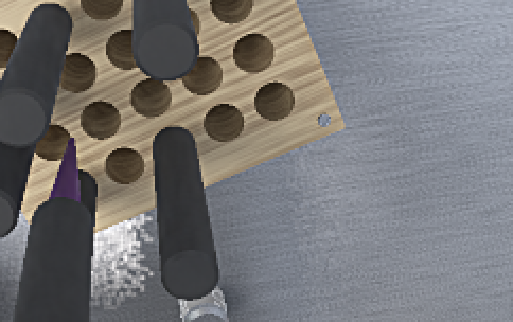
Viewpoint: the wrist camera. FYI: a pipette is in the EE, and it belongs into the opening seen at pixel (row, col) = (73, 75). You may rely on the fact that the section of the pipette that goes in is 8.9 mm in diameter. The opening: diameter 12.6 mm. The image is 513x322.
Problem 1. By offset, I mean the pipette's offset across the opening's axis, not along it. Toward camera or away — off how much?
7.9 mm away from the camera.

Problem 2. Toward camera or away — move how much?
7.9 mm toward the camera.

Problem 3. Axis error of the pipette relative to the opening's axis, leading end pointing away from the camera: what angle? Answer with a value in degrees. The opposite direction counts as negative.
1.4

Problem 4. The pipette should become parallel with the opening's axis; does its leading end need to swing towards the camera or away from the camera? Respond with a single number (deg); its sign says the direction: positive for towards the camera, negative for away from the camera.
1.4

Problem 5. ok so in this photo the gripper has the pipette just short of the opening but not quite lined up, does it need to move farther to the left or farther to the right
farther to the left

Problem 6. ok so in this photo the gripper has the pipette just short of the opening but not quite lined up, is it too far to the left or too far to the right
too far to the right

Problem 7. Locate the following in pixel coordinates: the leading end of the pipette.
(71, 140)

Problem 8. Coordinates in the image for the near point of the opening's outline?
(79, 53)

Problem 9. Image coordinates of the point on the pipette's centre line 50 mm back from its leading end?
(62, 225)

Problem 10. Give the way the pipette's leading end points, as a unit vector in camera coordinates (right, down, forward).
[-0.03, -0.45, 0.89]

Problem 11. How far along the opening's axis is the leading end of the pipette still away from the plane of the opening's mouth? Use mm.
33.4 mm

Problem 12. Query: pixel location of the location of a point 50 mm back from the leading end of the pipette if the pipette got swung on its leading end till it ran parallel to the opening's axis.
(58, 229)

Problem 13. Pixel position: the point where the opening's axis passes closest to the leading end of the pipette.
(68, 111)

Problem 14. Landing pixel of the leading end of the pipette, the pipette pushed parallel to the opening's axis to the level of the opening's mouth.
(78, 98)
